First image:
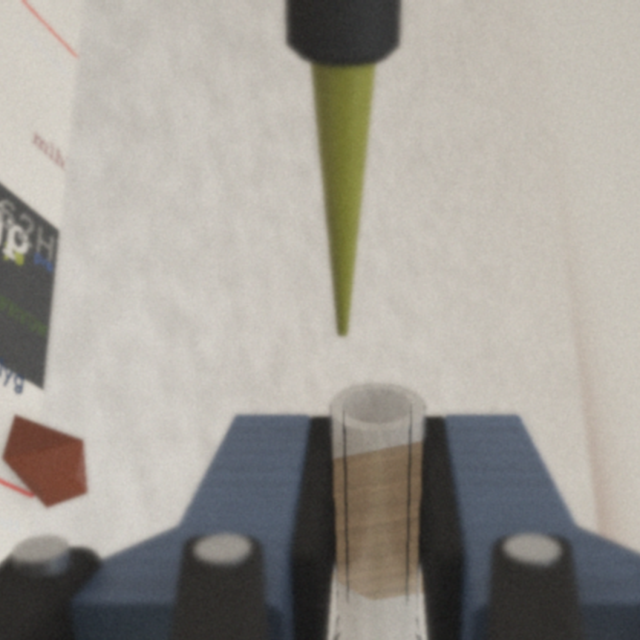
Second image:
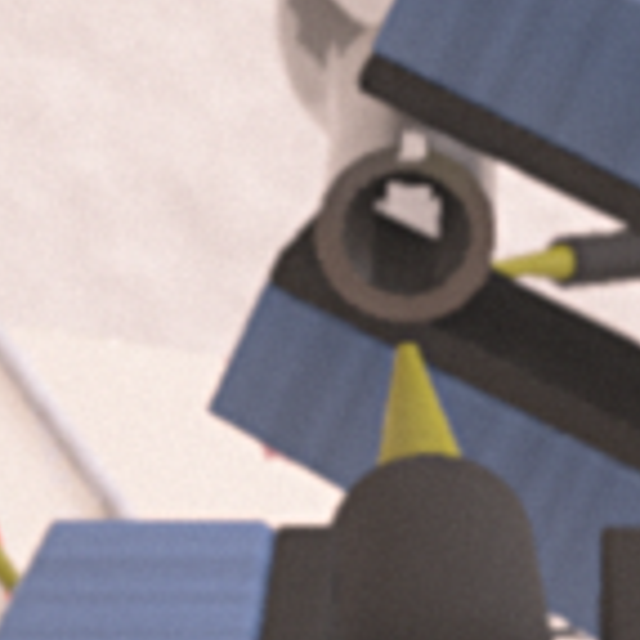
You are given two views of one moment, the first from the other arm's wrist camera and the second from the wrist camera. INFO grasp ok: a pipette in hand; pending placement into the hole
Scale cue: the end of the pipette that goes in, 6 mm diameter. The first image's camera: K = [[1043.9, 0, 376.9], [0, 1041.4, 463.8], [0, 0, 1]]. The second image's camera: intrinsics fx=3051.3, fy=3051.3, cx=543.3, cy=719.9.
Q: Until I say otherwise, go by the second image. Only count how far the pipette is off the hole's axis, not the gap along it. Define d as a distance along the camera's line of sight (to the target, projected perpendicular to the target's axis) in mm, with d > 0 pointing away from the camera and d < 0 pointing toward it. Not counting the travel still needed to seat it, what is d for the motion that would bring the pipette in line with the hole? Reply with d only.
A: -4.0
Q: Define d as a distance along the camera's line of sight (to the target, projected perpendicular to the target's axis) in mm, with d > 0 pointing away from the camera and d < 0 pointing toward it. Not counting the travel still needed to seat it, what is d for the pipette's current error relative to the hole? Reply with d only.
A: 4.0
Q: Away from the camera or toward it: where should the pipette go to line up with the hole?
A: Toward it
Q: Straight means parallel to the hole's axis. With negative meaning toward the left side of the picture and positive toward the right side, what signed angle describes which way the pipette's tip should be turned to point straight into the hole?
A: +3°
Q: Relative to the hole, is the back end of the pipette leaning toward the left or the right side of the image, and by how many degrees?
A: Toward the right side, 3 degrees
